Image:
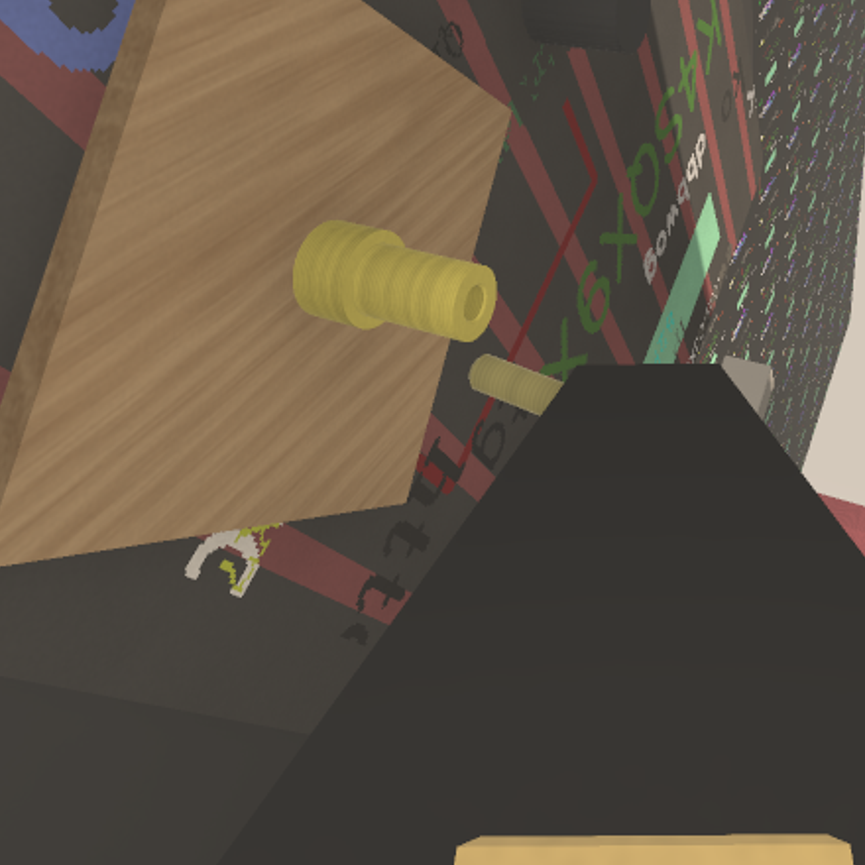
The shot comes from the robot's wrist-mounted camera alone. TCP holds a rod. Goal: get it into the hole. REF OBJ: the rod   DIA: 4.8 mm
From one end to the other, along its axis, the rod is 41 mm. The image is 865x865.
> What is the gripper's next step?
Tilt the rod's back end 5.2° toward the top of the picture, pivoting on its tip. Shift the rod 8.6 mm toward the top of the picture and 11.5 mm to the far side. Then slide it straight in.
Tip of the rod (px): (476, 369)
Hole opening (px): (475, 303)
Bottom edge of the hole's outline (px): (470, 321)
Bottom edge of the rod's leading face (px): (472, 382)
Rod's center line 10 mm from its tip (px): (542, 395)
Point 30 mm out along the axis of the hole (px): (665, 349)
